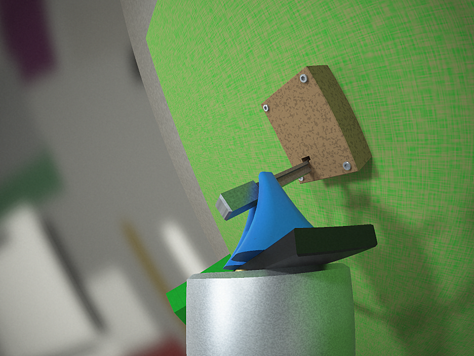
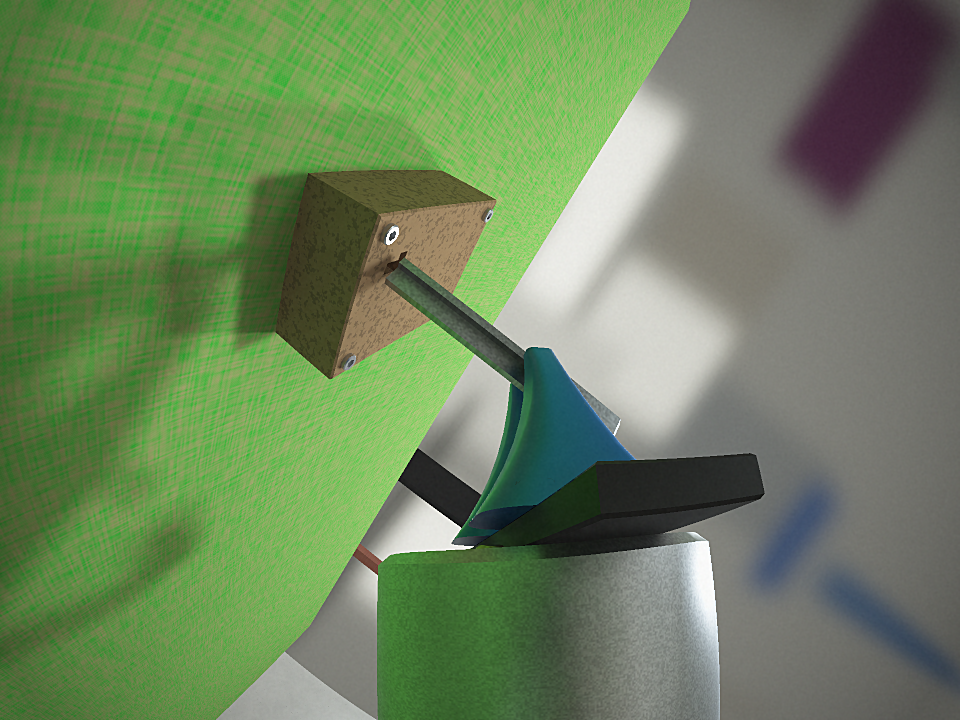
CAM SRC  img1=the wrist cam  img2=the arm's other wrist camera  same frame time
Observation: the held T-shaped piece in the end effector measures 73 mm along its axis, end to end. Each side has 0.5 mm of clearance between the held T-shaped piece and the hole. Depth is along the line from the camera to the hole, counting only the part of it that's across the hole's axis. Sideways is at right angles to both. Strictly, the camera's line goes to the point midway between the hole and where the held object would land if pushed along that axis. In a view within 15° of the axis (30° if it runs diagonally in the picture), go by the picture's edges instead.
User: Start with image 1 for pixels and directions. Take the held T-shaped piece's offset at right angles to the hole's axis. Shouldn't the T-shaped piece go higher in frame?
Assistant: Yes
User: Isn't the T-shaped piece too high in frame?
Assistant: No
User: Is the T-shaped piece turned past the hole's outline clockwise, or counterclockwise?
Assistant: counterclockwise
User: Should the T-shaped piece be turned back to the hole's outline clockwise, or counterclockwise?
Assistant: clockwise
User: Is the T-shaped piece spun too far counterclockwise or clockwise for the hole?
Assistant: Counterclockwise
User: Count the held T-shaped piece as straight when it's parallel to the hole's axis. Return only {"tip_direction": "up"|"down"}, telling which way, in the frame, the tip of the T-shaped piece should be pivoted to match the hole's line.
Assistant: {"tip_direction": "up"}
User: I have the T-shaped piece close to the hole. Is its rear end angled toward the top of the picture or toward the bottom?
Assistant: Top
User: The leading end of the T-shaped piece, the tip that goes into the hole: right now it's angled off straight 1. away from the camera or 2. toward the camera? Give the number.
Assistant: 1
